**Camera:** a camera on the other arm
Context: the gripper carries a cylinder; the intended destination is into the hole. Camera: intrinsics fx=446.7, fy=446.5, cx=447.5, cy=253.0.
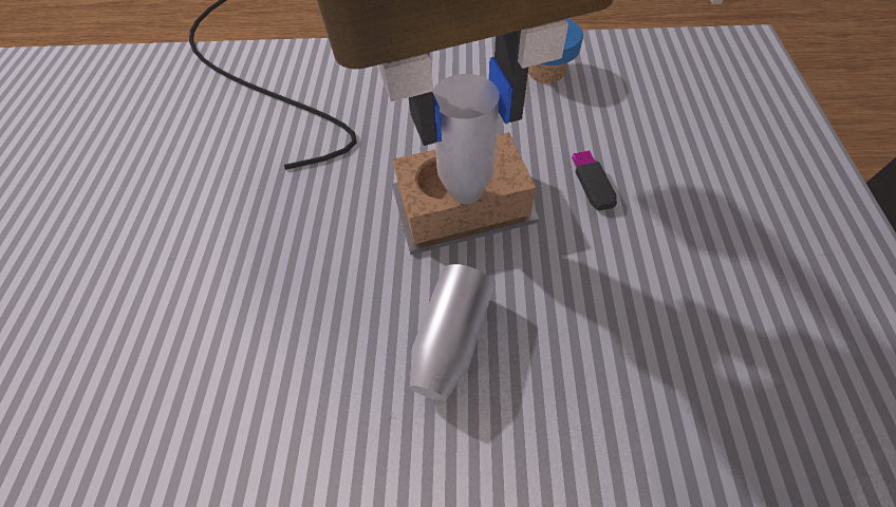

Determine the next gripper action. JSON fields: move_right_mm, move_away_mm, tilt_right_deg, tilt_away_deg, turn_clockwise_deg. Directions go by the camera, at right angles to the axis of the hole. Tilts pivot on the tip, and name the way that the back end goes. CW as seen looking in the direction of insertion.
{"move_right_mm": -12.4, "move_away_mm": 15.5, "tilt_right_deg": 0, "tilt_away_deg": -1, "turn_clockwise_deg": 0}
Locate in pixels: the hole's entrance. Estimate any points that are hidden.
(443, 176)
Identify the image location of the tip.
(466, 191)
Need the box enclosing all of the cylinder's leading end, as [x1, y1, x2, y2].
[449, 178, 482, 204]
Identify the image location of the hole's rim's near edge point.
(444, 197)
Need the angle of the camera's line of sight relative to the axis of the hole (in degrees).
41°
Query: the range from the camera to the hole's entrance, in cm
26.5 cm
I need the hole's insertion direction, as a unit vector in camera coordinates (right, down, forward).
[0.04, 0.51, 0.86]
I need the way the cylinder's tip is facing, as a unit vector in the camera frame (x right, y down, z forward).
[0.04, 0.53, 0.85]
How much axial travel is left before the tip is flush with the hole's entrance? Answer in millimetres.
5.0 mm
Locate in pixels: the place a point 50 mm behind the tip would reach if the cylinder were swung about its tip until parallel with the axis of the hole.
(465, 122)
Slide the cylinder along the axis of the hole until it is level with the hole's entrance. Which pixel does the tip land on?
(466, 196)
